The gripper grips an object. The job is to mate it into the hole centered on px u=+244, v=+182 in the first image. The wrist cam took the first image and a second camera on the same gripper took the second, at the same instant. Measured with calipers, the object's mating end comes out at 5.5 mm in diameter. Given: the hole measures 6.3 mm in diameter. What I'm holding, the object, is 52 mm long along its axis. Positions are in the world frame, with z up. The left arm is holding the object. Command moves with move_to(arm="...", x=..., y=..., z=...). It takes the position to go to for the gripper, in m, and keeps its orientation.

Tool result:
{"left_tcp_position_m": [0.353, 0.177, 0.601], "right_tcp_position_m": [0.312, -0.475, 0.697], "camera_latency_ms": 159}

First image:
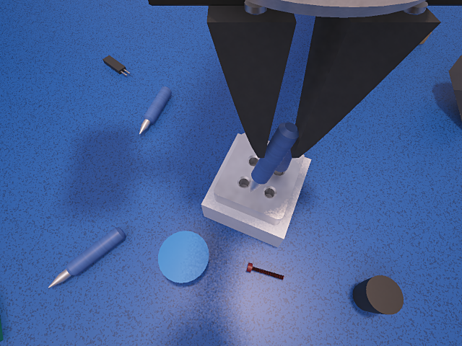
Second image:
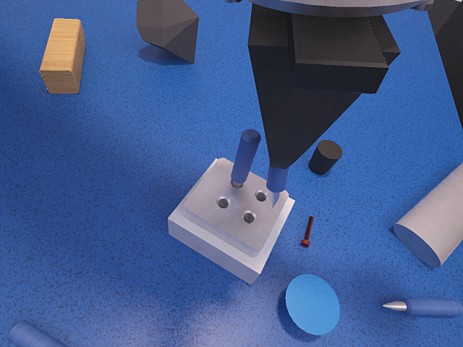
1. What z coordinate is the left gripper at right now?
0.601
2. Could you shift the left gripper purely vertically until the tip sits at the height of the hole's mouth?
move_to(arm="left", x=0.353, y=0.177, z=0.592)
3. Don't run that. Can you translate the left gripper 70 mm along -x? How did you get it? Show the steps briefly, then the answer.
Now at [0.353, 0.177, 0.601]
Move by [-0.070, 0.000, 0.000]
x: 0.353 - 0.070 = 0.283
y: 0.177 + 0.000 = 0.177
z: 0.601 + 0.000 = 0.601
So: move_to(arm="left", x=0.283, y=0.177, z=0.601)
